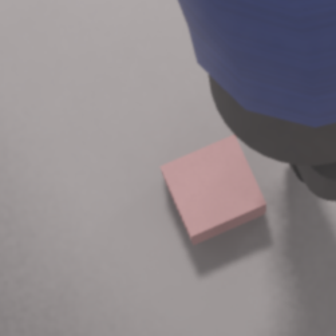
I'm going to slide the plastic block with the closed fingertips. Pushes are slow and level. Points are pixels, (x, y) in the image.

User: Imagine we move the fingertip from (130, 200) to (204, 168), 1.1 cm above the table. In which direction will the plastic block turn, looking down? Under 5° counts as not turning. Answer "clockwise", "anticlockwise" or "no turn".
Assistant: clockwise
